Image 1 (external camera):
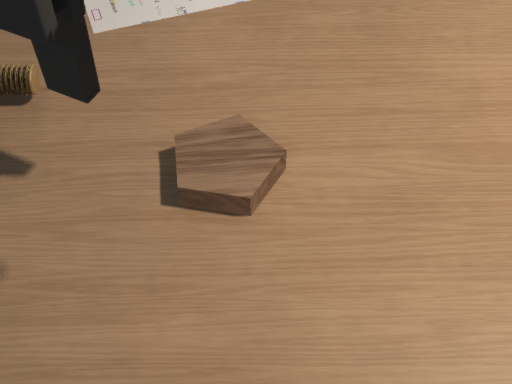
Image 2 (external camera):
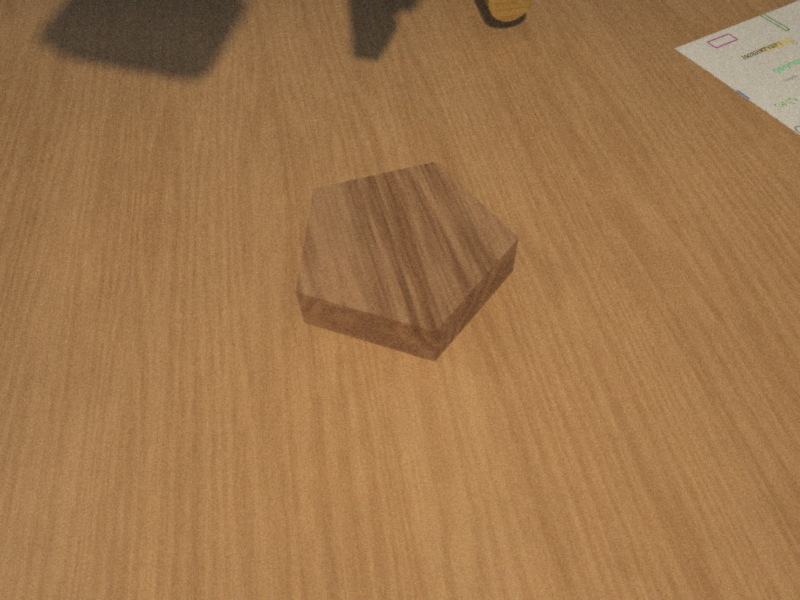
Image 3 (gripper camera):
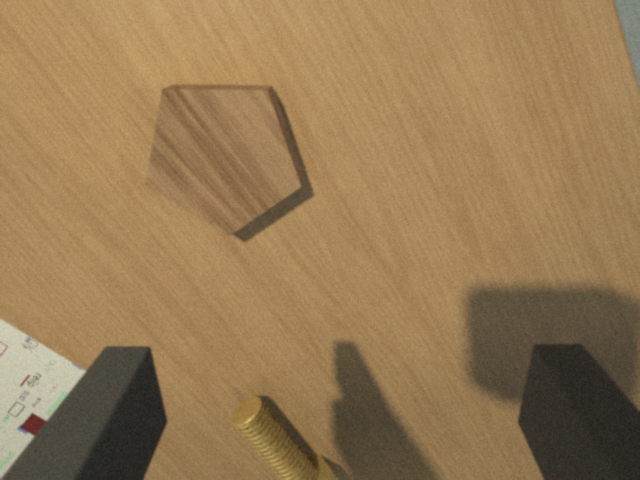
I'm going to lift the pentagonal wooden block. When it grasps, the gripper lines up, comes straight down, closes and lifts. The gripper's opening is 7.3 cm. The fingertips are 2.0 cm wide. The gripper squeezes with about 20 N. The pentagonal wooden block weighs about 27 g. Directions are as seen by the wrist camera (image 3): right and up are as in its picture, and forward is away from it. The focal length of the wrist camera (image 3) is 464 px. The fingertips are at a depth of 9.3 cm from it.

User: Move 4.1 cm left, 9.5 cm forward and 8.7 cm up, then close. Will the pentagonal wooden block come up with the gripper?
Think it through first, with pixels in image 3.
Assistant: Open fingertips: (139, 99) and (318, 95)
Their height above the table: 0.9 cm
Way in: clear.
The fingers overlap it by 0.7 cm from their tips.
Width at the pads: 4.9 cm
Once gripped, the pads press on it about 20° from head-on.
Weight: about 27 g
Center of mass: (224, 155), 2.3 cm horizontally from the middle of where it's gripped
The pads can hold that.
Answer: Yes.

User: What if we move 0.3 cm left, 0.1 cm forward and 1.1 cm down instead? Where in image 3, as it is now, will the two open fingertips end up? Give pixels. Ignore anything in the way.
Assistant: (144, 439) and (506, 440)
